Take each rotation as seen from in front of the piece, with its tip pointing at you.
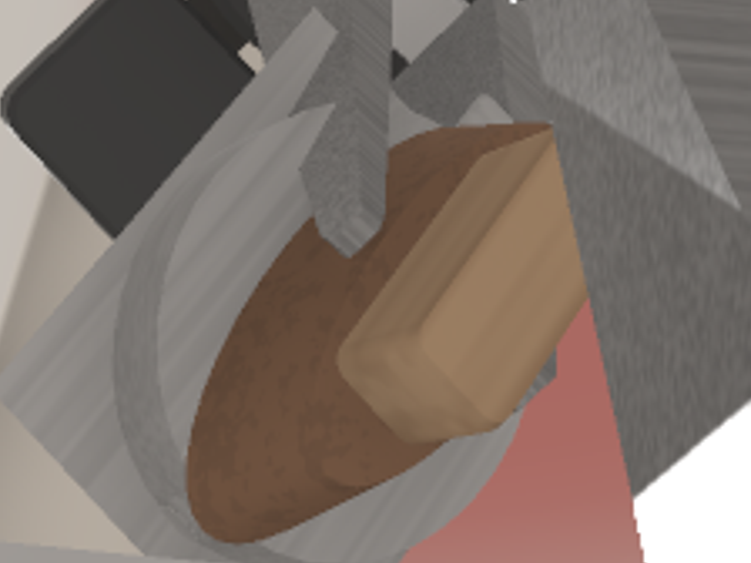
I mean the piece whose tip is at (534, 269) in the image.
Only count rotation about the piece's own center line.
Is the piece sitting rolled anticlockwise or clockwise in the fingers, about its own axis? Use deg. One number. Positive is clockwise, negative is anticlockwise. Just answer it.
5.1

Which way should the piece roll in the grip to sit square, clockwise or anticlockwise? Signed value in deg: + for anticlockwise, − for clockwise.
5.1

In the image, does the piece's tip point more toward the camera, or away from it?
Toward
